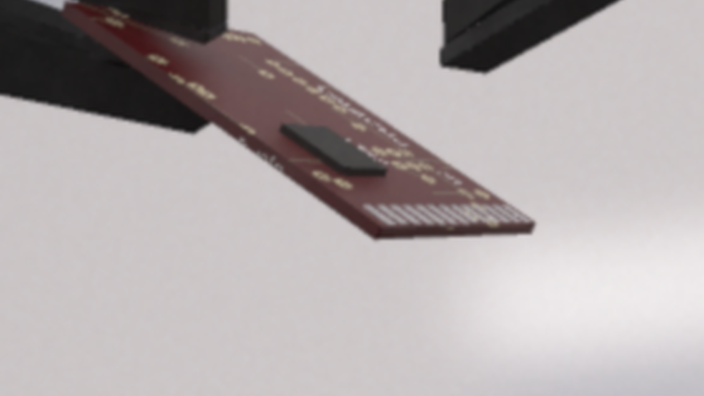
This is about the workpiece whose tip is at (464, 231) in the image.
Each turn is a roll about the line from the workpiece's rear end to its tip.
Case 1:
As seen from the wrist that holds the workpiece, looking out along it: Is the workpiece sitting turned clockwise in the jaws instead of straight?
No
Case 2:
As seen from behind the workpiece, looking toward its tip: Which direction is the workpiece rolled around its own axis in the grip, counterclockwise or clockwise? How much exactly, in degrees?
Counterclockwise, 18°
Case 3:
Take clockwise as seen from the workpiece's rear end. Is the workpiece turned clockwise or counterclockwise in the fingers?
Counterclockwise
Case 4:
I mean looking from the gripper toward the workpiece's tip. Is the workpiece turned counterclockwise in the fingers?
Yes
